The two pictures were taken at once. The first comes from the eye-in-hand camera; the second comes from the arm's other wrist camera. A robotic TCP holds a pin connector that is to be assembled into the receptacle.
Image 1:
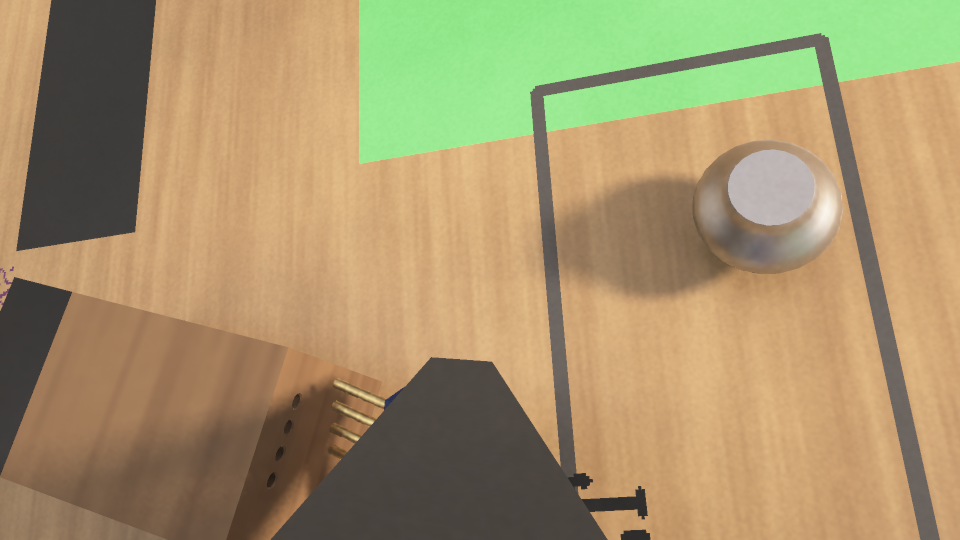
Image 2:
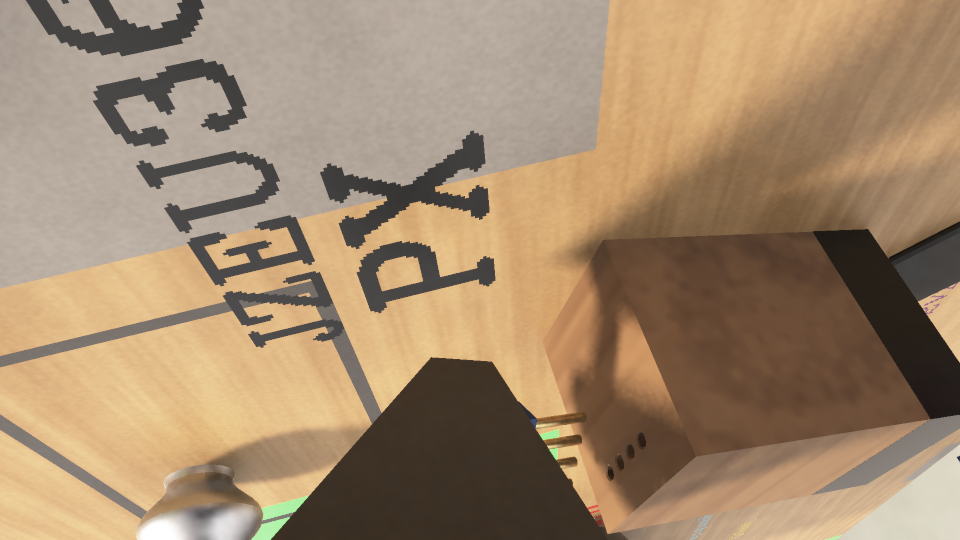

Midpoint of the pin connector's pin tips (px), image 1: x=333, y=416
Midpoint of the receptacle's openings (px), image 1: x=284, y=440
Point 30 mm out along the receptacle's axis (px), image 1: x=498, y=505
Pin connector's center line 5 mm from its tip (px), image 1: x=363, y=430
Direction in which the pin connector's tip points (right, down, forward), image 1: [-0.87, -0.28, 0.40]
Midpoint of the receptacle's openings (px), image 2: x=624, y=457
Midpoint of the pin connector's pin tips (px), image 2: x=577, y=450
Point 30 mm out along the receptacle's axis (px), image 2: x=404, y=491
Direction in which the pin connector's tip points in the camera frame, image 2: [0.88, -0.02, 0.47]
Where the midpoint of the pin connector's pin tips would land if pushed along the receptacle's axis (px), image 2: x=602, y=446
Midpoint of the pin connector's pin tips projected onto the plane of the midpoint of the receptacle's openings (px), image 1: x=308, y=409

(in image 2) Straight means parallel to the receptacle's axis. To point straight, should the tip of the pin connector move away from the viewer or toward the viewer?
toward

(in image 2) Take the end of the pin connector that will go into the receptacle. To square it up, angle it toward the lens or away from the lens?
Toward the lens

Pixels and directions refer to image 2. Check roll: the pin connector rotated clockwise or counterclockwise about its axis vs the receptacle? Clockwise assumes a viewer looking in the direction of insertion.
Counterclockwise

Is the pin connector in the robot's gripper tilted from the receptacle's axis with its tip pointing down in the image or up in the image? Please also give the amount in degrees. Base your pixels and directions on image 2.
1.0° up

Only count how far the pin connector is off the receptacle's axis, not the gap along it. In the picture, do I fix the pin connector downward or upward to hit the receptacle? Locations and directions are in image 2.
Fix it downward in the picture.

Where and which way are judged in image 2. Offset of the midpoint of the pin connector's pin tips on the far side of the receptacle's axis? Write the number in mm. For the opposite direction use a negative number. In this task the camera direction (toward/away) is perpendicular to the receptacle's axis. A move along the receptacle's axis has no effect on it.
5.5

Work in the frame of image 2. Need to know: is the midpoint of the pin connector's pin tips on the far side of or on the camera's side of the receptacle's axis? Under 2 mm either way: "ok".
Far side
